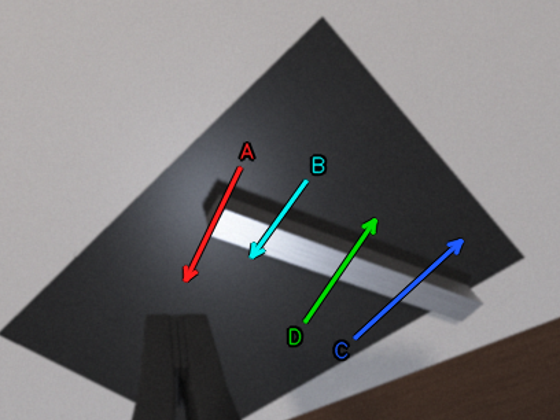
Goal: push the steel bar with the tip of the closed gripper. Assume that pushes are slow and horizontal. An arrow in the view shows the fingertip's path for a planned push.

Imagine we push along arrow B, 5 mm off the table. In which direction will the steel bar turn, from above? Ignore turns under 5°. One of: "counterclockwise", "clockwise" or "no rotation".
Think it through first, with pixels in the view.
The push goes from (306, 181) to (252, 256).
In the view, it goes mostly down.
The center of mass is at (349, 262). Projected to the push's height, it's at (347, 258).
The push's line passes left of the center of mass.
Pushing down, left of the center of mass, turns it counterclockwise.
Answer: counterclockwise
